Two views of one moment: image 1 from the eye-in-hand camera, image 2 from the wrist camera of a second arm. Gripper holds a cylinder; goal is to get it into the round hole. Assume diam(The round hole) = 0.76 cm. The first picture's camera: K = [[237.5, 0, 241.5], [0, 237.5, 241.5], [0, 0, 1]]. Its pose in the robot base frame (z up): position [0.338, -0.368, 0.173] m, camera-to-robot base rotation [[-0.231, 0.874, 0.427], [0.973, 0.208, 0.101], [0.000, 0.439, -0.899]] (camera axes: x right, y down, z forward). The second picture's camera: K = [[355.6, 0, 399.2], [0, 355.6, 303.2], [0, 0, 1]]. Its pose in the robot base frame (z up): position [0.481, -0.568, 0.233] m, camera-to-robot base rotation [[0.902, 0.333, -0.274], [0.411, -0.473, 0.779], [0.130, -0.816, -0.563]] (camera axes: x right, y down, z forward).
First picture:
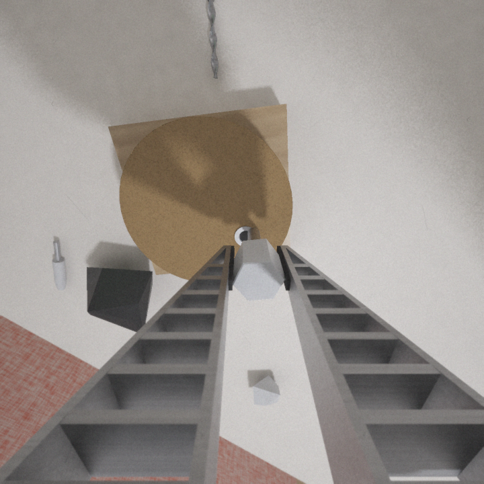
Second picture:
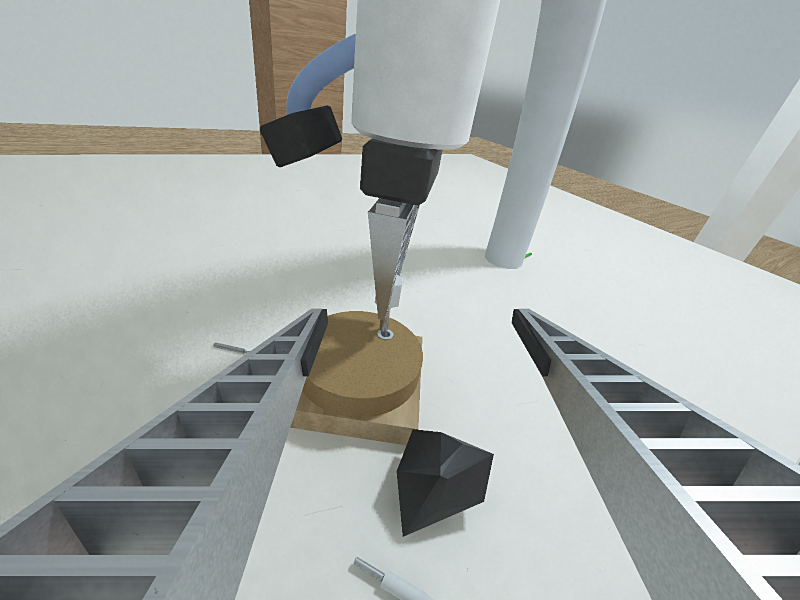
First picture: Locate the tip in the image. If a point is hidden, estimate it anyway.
(253, 232)

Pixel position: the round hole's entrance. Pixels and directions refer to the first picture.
(245, 236)

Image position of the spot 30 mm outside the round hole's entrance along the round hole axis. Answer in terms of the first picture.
(246, 262)

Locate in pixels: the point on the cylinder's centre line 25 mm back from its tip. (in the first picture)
(255, 252)

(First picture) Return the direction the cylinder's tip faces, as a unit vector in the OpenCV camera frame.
[0.00, -0.44, 0.90]

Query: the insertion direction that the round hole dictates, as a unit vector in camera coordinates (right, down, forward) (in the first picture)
[0.00, -0.44, 0.90]

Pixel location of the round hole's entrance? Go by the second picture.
(385, 333)

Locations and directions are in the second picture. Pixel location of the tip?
(383, 329)

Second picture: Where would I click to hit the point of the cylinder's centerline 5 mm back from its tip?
(384, 325)

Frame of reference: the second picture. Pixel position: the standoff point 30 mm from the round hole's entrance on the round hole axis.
(389, 304)

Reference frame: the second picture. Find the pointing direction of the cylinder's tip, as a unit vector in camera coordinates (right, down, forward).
[-0.13, 0.82, 0.56]

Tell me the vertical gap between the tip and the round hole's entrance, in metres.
0.000

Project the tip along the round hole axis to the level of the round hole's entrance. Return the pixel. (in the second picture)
(383, 329)

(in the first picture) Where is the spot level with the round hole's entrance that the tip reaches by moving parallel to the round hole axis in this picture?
(253, 232)

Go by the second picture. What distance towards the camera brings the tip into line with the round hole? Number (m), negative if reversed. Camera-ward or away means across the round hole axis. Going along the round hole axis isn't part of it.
+0.005

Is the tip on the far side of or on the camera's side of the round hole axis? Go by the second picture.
Far side

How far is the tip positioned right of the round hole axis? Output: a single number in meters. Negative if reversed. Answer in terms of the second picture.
-0.002

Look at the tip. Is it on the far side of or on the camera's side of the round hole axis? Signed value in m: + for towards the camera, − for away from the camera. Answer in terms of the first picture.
+0.003
